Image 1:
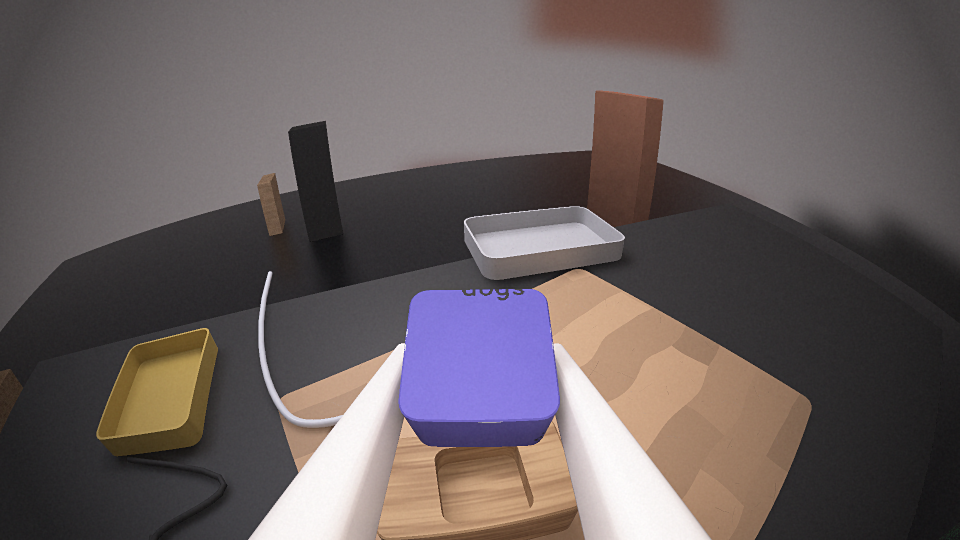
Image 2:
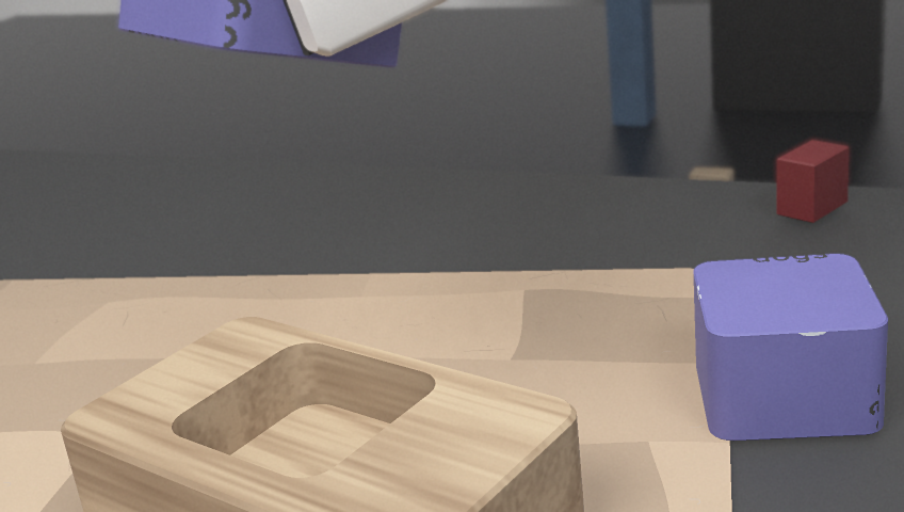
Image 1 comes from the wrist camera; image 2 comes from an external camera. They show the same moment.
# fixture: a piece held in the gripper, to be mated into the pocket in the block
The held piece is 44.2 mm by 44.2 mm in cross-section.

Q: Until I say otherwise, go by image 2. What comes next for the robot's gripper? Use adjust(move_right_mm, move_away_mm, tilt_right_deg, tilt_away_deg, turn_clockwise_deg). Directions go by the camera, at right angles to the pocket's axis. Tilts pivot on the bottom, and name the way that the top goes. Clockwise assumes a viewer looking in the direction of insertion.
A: adjust(-3.6, -3.1, -16, -10, -11)
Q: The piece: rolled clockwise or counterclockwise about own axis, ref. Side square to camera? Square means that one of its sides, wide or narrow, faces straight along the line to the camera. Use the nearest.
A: Counterclockwise
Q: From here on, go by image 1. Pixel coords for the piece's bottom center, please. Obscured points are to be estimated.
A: (480, 388)
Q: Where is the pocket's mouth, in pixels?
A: (482, 479)
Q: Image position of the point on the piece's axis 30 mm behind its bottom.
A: (478, 350)
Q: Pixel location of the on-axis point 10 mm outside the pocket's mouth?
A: (481, 471)
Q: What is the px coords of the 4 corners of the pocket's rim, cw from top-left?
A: (433, 450), (514, 437), (537, 508), (443, 525)
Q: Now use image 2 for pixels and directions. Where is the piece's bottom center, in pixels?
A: (257, 49)
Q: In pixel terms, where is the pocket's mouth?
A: (304, 403)
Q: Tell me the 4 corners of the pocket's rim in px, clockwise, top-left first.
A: (157, 428), (300, 338), (448, 378), (310, 485)
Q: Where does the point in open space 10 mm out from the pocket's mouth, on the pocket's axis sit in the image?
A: (297, 365)
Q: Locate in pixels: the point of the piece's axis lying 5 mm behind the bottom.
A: (260, 24)
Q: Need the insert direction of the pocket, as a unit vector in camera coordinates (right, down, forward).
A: [0.11, 0.91, 0.40]
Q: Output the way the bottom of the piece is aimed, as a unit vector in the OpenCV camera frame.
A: [-0.13, 0.97, 0.18]
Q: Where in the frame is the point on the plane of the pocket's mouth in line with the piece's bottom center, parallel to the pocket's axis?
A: (319, 393)
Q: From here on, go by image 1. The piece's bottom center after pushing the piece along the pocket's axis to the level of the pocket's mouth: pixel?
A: (483, 487)
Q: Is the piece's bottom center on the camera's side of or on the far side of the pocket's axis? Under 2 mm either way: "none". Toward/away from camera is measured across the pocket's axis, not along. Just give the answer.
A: Camera's side
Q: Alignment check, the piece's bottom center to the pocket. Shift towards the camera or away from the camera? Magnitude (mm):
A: Away, 4.7 mm
